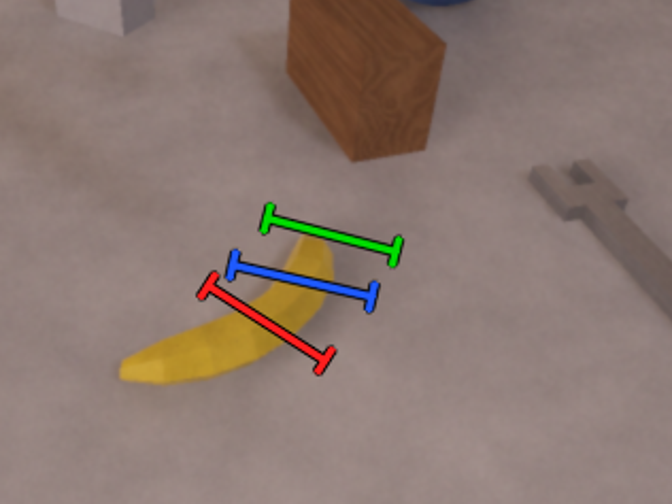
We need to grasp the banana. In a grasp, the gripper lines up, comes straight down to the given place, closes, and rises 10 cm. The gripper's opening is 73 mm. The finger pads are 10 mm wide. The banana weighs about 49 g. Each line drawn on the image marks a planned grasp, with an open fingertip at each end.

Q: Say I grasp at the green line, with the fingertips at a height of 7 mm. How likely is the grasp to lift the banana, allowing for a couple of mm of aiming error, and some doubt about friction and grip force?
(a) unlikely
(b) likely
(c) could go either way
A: a
